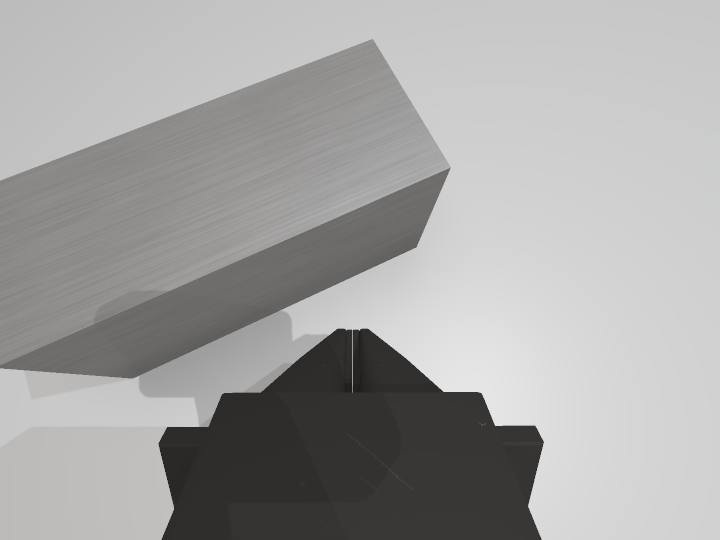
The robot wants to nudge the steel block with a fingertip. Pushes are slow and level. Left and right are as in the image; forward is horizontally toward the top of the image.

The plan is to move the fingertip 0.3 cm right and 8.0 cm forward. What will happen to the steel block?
It slides, and turns counterclockwise by about 20° (seen from above).
